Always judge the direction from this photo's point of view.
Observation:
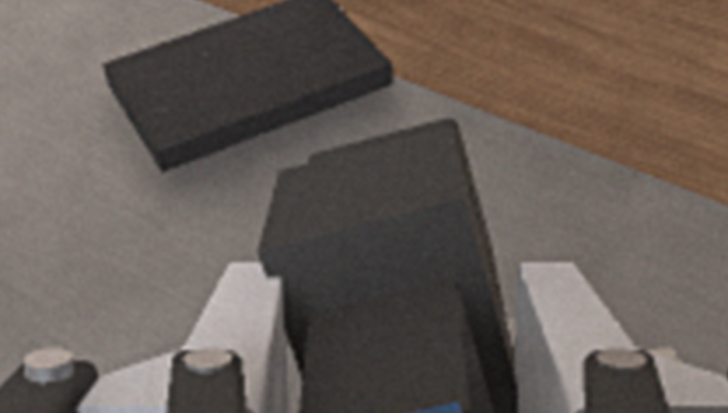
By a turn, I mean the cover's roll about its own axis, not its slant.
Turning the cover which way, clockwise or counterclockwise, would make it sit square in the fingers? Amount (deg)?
clockwise, 16°
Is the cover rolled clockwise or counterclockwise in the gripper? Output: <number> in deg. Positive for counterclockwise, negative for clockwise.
+16
